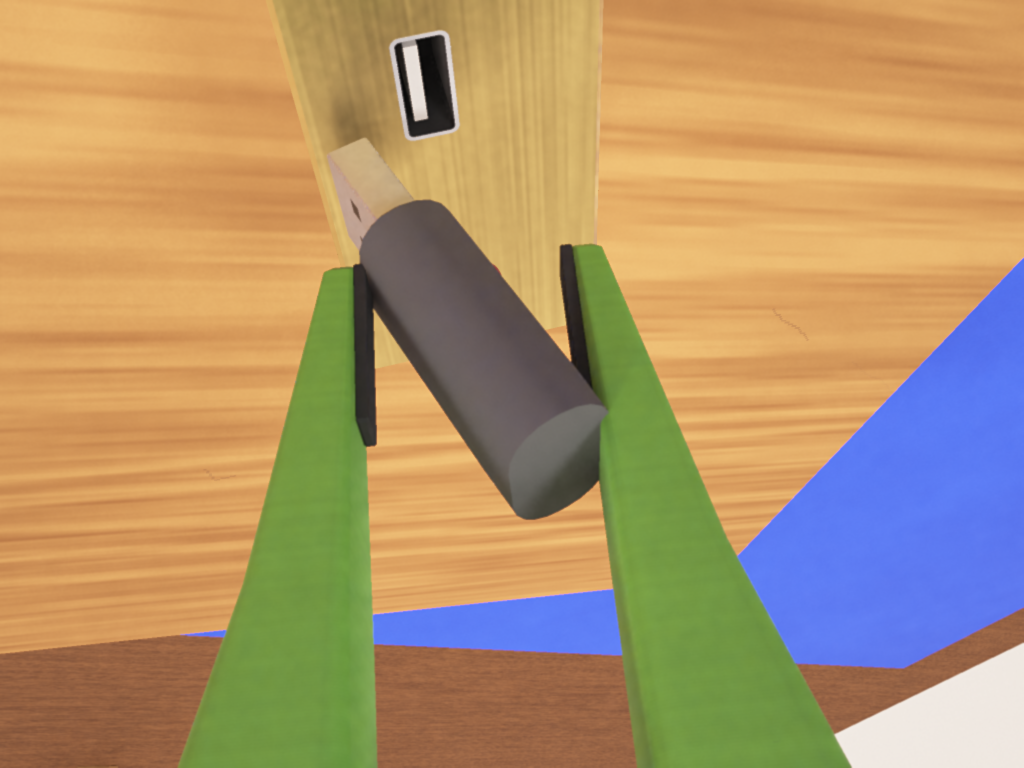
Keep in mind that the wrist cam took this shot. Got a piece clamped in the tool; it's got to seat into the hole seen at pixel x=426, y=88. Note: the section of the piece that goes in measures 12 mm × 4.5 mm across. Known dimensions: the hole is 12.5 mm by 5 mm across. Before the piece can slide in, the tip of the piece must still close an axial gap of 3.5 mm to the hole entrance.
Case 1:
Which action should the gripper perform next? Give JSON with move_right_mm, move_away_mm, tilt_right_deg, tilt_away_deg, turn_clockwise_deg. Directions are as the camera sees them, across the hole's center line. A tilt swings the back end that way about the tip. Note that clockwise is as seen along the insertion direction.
{"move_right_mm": 9.5, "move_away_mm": -7.7, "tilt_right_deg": -17, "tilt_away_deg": 3, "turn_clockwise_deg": 0}
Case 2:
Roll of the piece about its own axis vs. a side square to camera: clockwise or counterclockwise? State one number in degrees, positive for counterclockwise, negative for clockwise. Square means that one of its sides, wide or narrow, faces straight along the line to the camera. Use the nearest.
-16.7
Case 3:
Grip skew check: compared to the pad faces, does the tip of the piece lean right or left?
left
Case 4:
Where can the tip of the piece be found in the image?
[356, 187]
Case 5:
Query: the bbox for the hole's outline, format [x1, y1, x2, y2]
[393, 33, 455, 138]
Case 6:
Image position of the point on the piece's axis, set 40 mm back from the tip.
[557, 459]
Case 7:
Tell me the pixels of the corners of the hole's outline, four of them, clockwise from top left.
[393, 43], [444, 33], [455, 128], [409, 138]
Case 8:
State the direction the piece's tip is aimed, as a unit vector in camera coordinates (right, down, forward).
[-0.50, -0.67, 0.54]
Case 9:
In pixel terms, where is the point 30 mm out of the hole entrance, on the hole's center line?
[494, 319]
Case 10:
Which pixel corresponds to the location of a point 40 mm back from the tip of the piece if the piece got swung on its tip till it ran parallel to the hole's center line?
[432, 523]
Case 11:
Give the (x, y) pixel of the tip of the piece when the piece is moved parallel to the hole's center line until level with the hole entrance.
[351, 164]
